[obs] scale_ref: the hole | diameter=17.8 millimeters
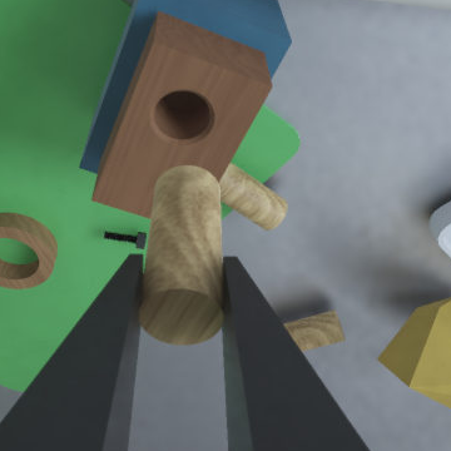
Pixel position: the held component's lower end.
(187, 192)
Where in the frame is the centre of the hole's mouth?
(182, 118)
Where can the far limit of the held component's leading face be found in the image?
(186, 217)
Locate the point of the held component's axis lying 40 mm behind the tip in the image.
(181, 309)
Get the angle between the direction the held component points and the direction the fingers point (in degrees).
12°
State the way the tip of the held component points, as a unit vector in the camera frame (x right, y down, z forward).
[0.05, -0.58, 0.81]
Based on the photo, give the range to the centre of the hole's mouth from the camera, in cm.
17.4 cm
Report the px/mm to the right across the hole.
3.2
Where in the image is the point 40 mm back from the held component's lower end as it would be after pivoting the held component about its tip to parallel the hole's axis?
(185, 311)
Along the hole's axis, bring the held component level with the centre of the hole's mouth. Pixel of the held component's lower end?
(188, 126)
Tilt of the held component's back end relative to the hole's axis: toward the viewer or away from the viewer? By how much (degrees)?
toward, 1°
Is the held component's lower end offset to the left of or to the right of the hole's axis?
right
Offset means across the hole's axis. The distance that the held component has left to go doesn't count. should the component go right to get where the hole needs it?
no
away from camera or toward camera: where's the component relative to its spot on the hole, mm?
away from camera, 2.9 mm
